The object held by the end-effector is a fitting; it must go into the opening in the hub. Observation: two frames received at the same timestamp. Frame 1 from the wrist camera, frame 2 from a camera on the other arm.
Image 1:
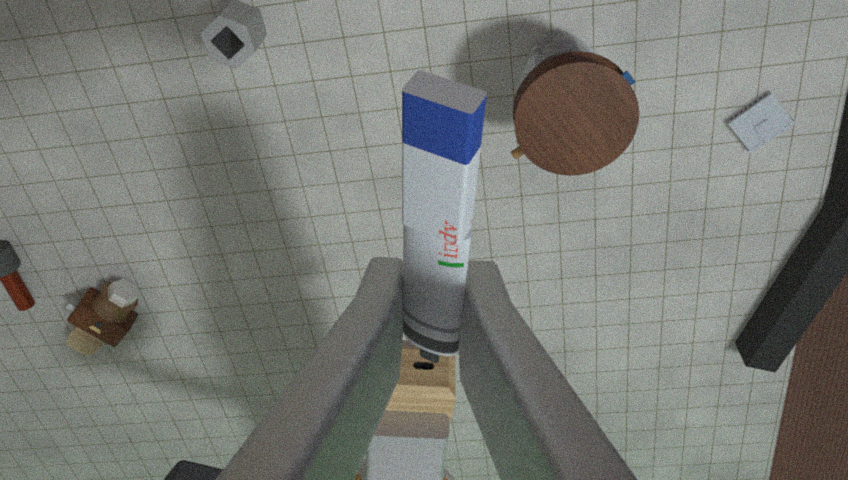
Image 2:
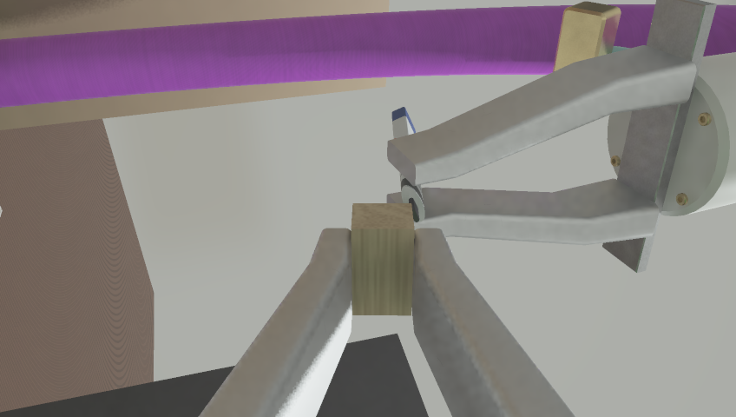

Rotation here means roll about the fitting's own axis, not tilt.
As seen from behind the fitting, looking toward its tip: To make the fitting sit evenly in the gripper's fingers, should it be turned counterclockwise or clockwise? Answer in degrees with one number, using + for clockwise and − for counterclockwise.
-25

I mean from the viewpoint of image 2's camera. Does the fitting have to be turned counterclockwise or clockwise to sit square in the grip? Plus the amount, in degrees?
clockwise, 25°

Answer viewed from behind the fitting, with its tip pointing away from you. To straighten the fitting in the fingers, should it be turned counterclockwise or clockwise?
counterclockwise

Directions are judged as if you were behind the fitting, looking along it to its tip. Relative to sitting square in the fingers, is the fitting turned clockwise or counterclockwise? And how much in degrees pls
clockwise, 25°

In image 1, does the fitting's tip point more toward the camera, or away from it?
away
